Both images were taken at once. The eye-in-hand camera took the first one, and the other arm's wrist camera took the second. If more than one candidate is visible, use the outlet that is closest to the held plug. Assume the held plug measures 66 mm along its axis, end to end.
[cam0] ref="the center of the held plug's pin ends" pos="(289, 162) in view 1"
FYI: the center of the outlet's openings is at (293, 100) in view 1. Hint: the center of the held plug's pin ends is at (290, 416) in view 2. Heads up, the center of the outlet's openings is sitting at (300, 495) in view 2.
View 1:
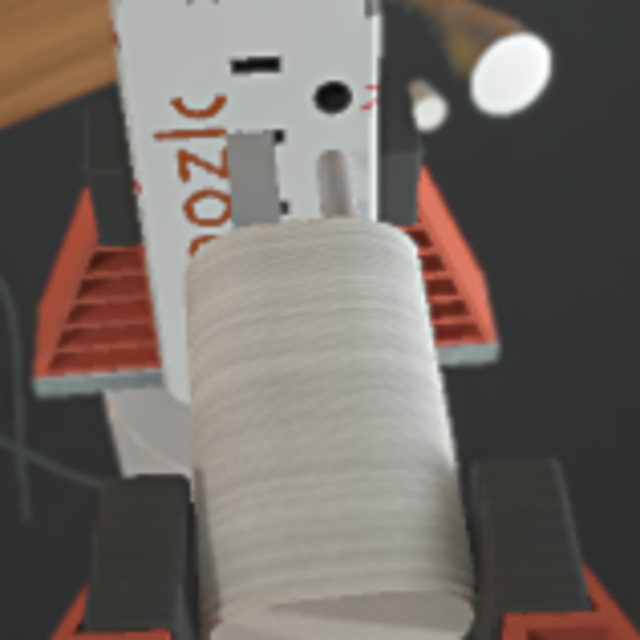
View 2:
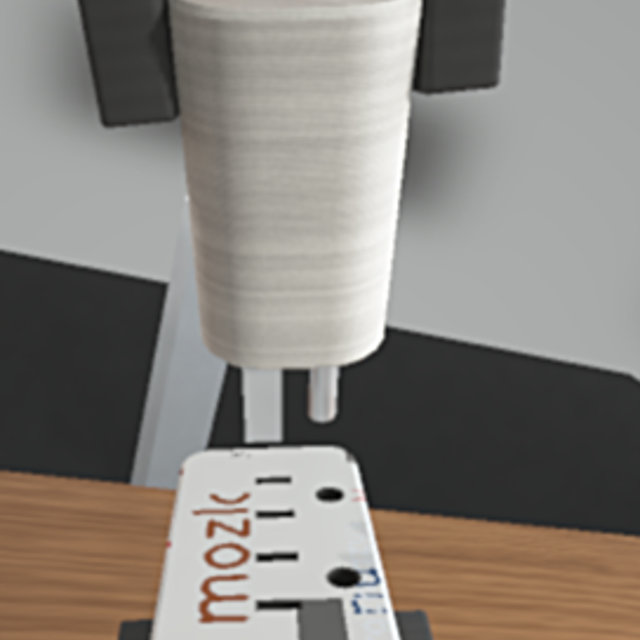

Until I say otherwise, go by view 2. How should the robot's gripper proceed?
Tilt the held plug's rear end 14° farther from the camera, pivoting on its tip. Move the held plug 2 mm right and 1 mm closer to the camera. Then push it straight in.
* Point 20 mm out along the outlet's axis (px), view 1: (303, 180)
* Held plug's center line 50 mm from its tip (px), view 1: (326, 494)
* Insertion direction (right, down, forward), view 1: [-0.09, -0.66, 0.75]
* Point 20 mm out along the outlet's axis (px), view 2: (299, 403)
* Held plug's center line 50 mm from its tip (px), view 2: (292, 130)
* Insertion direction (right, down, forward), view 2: [0.03, 0.84, 0.54]
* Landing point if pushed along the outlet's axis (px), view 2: (291, 493)
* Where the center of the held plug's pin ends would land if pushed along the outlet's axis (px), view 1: (281, 95)

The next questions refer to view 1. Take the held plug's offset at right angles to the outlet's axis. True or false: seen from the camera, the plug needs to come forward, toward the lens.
False

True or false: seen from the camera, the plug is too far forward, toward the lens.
True
